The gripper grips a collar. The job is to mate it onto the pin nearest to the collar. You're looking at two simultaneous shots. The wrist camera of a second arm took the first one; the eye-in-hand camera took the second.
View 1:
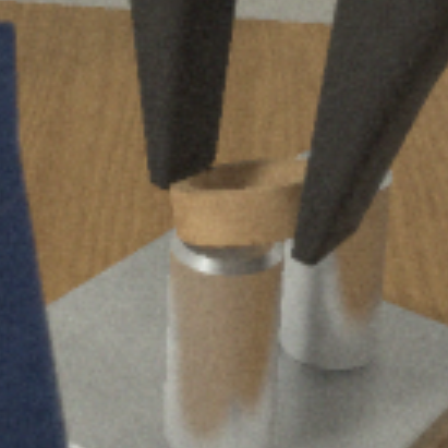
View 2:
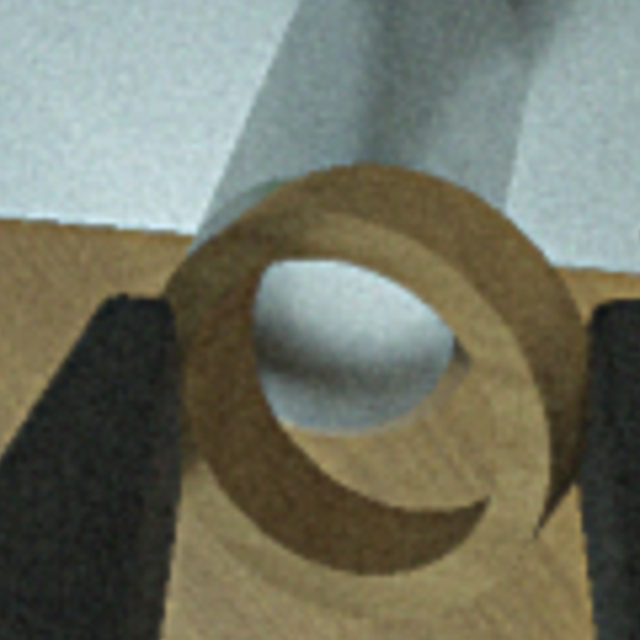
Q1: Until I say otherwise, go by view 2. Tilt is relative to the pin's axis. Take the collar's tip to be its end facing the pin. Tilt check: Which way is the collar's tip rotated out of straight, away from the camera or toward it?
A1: The tip is rotated 2.5° away from the camera.

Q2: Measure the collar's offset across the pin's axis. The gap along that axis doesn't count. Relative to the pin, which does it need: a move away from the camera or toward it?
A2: away

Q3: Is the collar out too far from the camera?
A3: No

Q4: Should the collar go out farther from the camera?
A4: Yes

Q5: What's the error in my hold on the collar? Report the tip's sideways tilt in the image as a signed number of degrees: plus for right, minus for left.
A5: 17.3°

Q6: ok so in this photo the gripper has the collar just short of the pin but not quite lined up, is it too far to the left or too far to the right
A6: too far to the right

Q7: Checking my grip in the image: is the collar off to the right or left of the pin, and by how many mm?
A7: Right, 5.9 mm
